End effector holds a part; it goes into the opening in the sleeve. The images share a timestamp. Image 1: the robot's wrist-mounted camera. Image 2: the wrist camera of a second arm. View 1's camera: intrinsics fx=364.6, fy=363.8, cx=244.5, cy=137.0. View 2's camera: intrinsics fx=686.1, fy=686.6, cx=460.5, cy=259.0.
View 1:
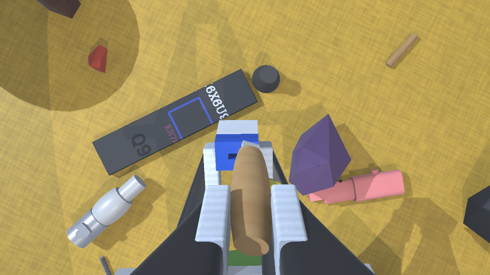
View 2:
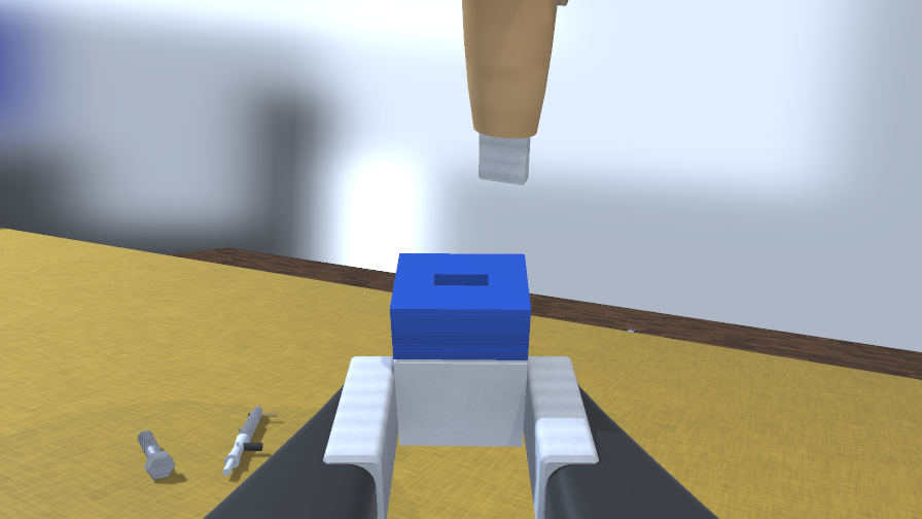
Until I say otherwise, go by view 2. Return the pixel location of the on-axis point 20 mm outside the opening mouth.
(460, 130)
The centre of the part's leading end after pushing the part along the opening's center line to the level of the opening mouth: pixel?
(501, 241)
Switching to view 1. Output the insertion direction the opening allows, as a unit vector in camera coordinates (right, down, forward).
[0.01, -0.40, 0.92]
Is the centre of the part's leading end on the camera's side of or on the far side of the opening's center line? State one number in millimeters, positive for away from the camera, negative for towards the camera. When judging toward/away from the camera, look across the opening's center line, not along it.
-10
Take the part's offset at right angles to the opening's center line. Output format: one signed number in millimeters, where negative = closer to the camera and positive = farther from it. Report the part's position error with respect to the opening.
-10
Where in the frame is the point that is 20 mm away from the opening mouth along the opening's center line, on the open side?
(235, 183)
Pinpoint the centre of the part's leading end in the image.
(250, 144)
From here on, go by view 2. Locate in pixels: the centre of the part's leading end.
(503, 179)
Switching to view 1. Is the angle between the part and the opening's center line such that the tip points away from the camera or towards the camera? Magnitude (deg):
0.4° away
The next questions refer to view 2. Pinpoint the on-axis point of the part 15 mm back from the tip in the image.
(507, 65)
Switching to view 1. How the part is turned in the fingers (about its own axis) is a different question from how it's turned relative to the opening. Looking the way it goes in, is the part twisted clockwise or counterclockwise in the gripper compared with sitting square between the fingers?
It's twisted clockwise in the gripper.
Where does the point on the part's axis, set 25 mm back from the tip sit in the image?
(250, 180)
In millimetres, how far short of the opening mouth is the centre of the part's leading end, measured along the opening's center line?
9 mm
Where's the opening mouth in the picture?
(236, 156)
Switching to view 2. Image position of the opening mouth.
(461, 279)
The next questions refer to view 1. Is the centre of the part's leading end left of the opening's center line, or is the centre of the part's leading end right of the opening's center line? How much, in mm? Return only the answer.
5 mm right
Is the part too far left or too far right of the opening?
right
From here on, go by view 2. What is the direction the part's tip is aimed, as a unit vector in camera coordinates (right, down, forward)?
[0.00, 0.85, 0.53]
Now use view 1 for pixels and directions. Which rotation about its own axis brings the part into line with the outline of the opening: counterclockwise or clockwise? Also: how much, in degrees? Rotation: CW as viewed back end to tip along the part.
18.4° counterclockwise
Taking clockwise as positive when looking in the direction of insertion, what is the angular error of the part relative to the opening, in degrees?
18.4°
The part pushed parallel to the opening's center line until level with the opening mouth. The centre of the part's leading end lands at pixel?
(250, 134)
